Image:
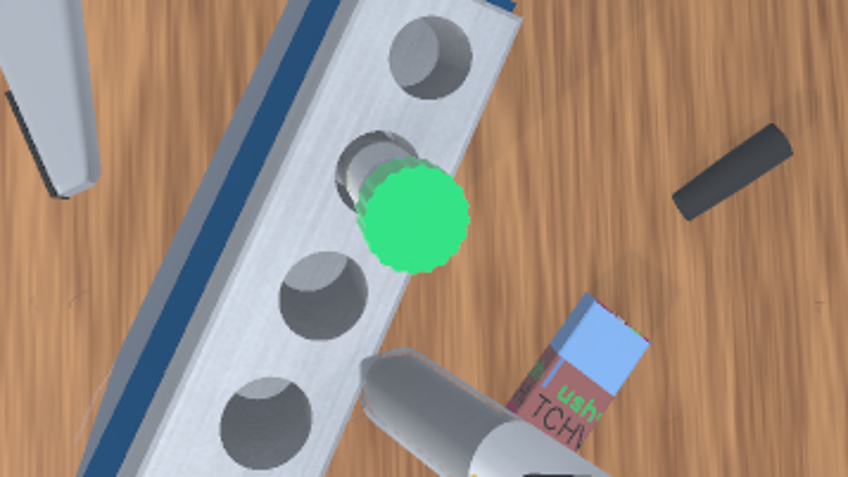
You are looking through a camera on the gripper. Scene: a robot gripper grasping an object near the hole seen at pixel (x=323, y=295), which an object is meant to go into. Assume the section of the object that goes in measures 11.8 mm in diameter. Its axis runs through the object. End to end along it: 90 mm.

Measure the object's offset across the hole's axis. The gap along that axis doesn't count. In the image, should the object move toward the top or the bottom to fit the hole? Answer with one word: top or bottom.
top

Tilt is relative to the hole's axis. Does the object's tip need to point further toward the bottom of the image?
Yes

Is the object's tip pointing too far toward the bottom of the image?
No

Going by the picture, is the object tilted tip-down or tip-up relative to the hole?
tip-up

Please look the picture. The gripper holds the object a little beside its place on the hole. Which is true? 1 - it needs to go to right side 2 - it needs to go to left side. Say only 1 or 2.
2

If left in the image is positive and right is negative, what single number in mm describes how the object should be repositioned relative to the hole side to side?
+6.1 mm

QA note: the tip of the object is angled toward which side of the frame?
Left
